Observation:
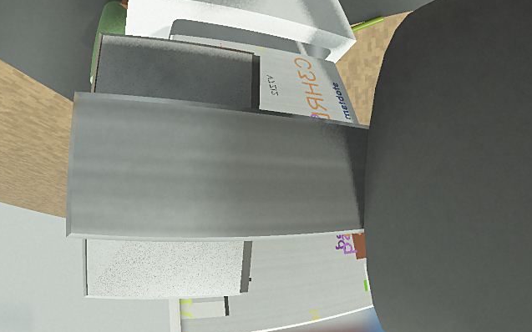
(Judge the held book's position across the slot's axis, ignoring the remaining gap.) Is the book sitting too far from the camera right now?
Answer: No

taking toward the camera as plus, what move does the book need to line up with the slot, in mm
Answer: -1.1 mm

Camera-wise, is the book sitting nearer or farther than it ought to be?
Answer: nearer

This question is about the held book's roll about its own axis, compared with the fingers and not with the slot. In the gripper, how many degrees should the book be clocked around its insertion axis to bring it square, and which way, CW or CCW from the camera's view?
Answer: 2° CW

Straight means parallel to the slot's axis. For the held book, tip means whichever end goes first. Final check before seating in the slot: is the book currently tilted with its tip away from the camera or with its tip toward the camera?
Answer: It is tilted with its tip 6° away from the camera.

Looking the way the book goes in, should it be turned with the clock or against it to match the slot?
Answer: With it

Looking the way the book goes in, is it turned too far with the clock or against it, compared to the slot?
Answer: Against it

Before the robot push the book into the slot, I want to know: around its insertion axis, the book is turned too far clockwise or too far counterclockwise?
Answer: Too far counterclockwise

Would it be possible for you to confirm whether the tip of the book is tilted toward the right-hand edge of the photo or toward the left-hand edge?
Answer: It is tilted toward the left-hand edge.

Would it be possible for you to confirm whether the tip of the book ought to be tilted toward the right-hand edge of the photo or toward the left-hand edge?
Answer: It ought to be tilted toward the right-hand edge.
